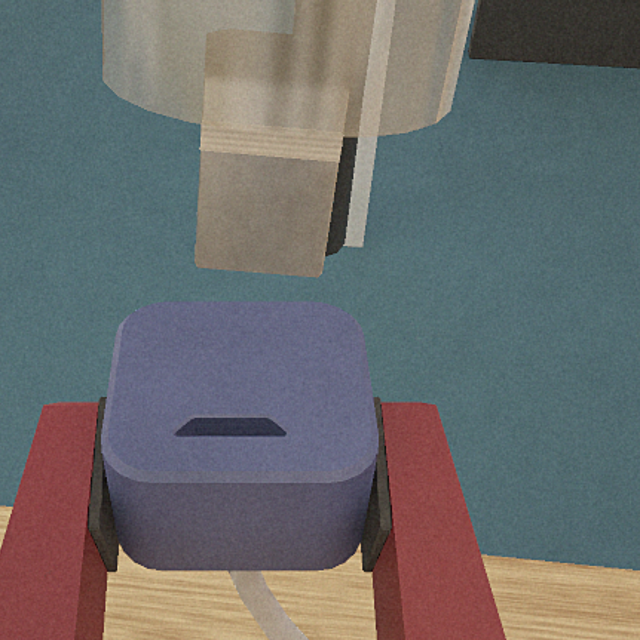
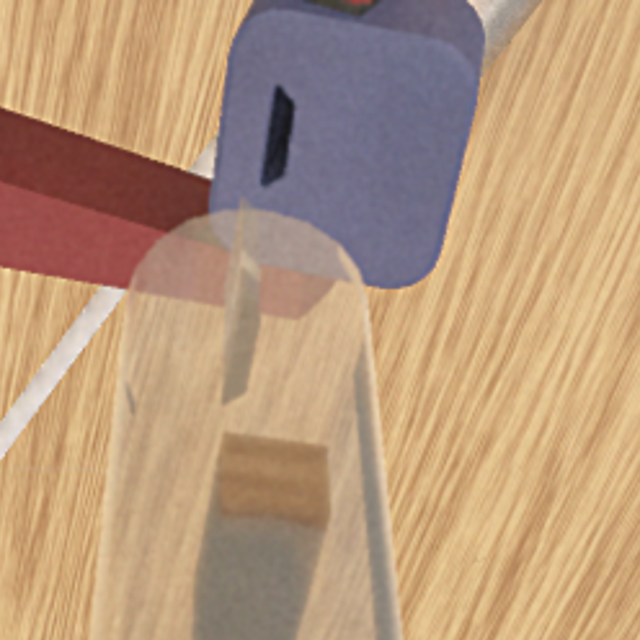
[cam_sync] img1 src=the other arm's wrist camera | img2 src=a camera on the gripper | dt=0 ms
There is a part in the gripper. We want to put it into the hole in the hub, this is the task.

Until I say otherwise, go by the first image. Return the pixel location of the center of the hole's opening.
[231, 425]
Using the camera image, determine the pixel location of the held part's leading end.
[258, 267]
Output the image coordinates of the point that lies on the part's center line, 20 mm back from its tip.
[284, 10]
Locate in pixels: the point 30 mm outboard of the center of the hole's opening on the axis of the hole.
[228, 160]
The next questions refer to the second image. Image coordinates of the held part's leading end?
[242, 244]
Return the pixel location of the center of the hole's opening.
[278, 139]
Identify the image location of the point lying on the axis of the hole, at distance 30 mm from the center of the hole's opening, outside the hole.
[227, 269]
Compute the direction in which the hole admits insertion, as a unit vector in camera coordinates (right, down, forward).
[0.17, -0.63, 0.76]
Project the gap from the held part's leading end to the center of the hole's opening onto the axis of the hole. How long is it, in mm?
20 mm
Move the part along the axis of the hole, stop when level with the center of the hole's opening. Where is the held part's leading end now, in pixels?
[274, 161]
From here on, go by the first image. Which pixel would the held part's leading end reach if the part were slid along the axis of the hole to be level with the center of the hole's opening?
[255, 425]
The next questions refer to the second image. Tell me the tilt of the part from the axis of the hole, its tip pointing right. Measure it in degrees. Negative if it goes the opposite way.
-10.8
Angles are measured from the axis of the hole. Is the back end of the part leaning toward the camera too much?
No
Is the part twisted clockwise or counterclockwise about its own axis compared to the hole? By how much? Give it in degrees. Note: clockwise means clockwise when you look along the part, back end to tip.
clockwise, 2.3°
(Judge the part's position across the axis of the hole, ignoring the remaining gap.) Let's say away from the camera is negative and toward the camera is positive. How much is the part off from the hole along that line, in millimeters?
-2 mm
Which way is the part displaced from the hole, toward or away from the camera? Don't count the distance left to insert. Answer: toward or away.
away
